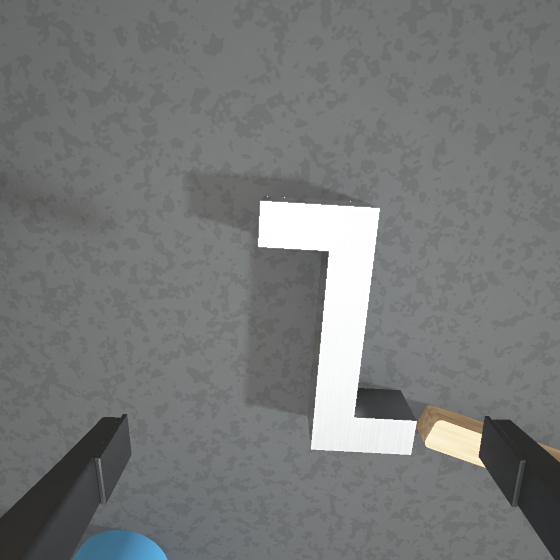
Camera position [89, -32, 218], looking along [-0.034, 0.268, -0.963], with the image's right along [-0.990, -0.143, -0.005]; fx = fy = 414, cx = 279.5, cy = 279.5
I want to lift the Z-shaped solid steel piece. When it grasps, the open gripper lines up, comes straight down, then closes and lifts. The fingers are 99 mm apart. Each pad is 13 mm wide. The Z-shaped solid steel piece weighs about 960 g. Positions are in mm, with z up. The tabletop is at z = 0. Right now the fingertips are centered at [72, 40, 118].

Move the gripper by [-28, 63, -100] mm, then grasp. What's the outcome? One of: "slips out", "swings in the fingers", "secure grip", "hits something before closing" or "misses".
swings in the fingers
